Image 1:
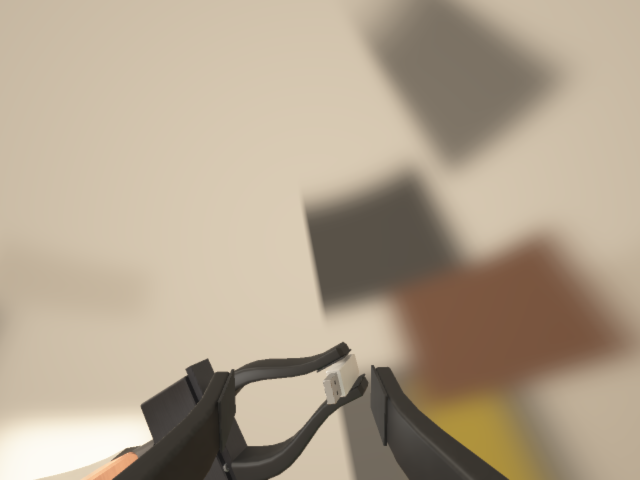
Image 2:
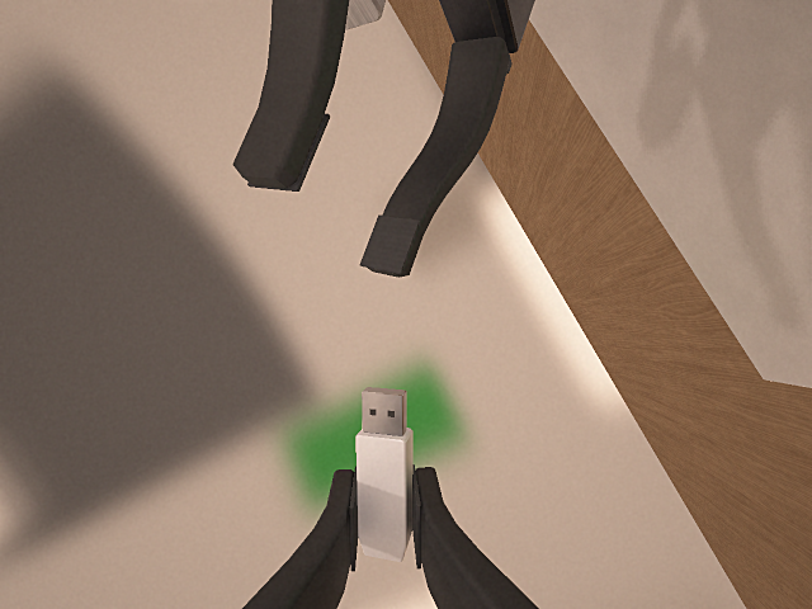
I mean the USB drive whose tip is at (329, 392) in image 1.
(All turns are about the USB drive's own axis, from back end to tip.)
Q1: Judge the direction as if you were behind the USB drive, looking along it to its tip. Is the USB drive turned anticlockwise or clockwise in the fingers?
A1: anticlockwise

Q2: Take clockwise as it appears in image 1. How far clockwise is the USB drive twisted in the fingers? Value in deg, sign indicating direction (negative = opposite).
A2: 17.8

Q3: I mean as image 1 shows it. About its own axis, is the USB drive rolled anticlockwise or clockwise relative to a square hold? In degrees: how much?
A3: clockwise, 17.8 degrees

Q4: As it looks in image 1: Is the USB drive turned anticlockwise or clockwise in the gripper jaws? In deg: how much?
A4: clockwise, 17.8 degrees
